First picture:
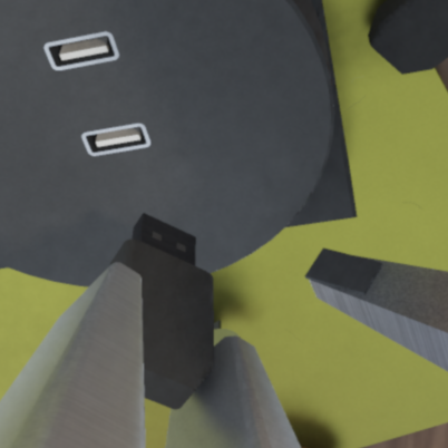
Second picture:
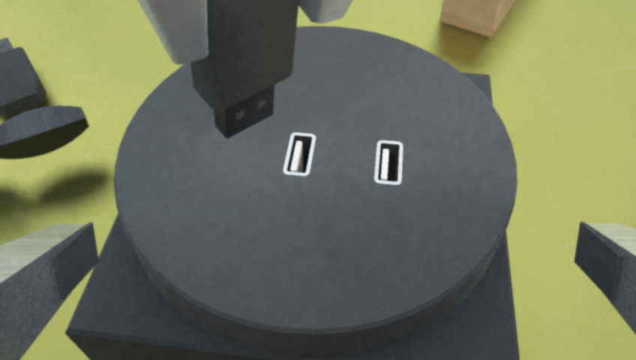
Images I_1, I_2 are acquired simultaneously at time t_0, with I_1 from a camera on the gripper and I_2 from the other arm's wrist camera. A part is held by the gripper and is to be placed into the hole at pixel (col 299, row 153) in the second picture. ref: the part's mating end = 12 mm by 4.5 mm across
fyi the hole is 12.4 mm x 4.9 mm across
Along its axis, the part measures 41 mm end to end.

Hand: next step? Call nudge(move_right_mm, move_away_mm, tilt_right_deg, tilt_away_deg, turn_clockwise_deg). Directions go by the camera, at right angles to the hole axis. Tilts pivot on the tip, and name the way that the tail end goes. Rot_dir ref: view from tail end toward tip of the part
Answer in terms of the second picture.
nudge(11.8, 6.8, -6, 5, -43)
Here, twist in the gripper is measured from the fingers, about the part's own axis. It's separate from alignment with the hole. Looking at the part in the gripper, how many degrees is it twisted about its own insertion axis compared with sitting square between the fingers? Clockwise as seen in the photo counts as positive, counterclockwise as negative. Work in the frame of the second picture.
-10°
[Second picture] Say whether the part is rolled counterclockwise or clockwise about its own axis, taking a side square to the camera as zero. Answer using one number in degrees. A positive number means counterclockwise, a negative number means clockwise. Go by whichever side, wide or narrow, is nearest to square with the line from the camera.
34
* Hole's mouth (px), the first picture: (116, 139)
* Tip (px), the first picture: (164, 232)
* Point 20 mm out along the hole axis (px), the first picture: (103, 203)
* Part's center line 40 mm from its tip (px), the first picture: (153, 383)
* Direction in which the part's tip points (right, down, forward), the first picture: [0.00, -0.55, 0.84]
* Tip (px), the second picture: (244, 120)
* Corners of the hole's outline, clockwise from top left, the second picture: (294, 134), (312, 136), (305, 173), (286, 171)
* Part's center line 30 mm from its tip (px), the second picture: (243, 3)
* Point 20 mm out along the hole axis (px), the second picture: (296, 94)
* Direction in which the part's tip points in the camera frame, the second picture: [-0.11, 0.55, 0.83]
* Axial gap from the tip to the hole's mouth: 20.1 mm
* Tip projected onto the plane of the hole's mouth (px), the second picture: (254, 179)
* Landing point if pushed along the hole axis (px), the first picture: (171, 167)
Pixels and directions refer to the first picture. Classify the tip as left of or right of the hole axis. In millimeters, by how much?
Right, 12.6 mm
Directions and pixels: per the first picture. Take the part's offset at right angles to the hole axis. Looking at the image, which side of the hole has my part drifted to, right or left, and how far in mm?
Right, 12.6 mm
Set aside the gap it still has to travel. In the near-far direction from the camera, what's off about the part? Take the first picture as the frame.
It's too far from the camera.
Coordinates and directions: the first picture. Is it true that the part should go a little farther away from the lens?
No
